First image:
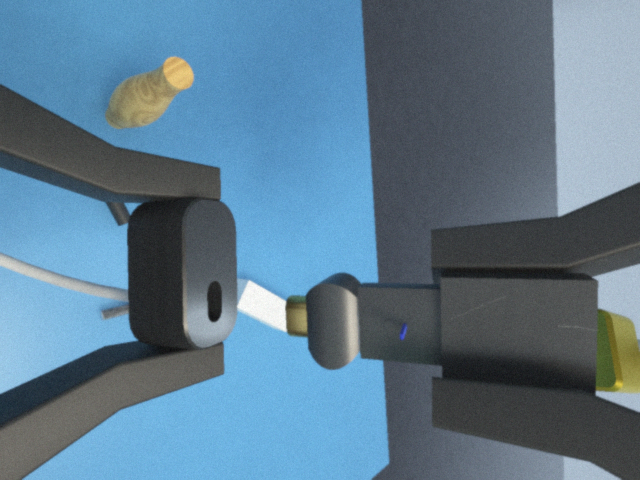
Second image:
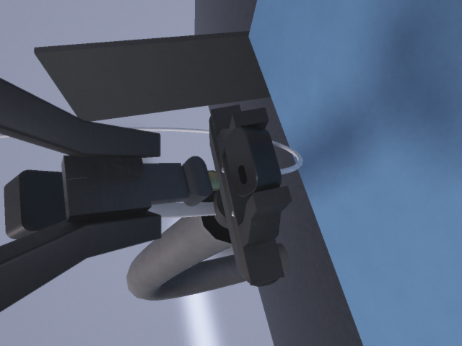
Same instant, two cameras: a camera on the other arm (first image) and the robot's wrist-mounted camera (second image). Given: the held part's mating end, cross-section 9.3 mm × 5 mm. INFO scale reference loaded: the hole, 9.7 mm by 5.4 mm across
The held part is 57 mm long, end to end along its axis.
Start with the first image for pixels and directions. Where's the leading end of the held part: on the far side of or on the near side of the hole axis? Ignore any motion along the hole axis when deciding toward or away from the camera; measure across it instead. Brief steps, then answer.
The first image: tip at [290, 315], hole at [214, 301]
The second image: tip at [215, 180], hole at [242, 174]
Let g be the gap along the axis, d the offset away from the first image's camera, and s the offset downward in the first image
s ≈ 2.2 mm
In the first image it looks 16.4 mm out along the axis: 0.8 g + 0.6 d - 0.01 s = 16.4
In the second image it looks 11.9 mm out along the axis: 0.79 g - 0.61 d - 0.06 s = 11.9
Solving: g = 17.9 mm, d = 3.5 mm
Final answer: far side
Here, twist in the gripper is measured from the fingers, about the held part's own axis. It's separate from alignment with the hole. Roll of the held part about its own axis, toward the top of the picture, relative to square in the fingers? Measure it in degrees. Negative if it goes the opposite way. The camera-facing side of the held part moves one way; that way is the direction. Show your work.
Across its tip, its midline runs from [289, 296] to [291, 334]
Square in the fingers, that would run from [292, 296] to [287, 335]
So it's rolled about 26° toward the bottom of the picture
Final answer: -26
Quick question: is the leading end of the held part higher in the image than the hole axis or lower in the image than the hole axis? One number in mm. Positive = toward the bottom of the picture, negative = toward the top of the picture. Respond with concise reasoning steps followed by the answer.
Tip at [290, 315], hole at [214, 301]
Gap along the axis ≈ 18.0 mm
Pushed straight in, it lands at [222, 311]
Its miss has a component of 9.4 px toward the bottom of the picture
Scale that way ≈ 4.31 px/mm
Offset = 9.4 / 4.31 = 2.2 mm
Final answer: 2.2
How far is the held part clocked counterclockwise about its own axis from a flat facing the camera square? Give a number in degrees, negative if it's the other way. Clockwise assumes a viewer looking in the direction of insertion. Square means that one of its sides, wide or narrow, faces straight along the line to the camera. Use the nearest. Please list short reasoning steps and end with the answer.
Across its tip, its midline runs from [289, 296] to [291, 334]
Square to the camera, that would run from [291, 295] to [288, 335]
So it's rolled about 18° counterclockwise
Final answer: 18
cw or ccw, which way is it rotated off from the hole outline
ccw
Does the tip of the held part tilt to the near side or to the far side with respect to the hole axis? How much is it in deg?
near side, 3 degrees
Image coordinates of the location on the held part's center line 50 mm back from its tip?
[546, 330]
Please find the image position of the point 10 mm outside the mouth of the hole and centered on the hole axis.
[251, 303]
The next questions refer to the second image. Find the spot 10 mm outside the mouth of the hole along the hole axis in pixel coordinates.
[225, 175]
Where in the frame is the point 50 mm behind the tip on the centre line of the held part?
[89, 187]
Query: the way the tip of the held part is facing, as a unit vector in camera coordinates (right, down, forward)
[0.78, -0.03, 0.62]
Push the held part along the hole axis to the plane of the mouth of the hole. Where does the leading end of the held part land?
[247, 178]
